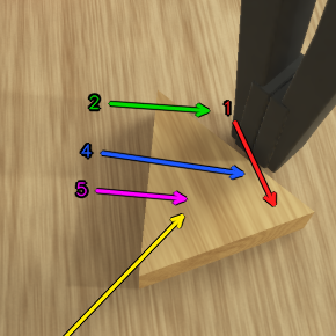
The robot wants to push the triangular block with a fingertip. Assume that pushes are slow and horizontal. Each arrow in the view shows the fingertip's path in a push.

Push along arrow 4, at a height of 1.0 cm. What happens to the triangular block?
It slides, and turns clockwise by about 55° (seen from above).
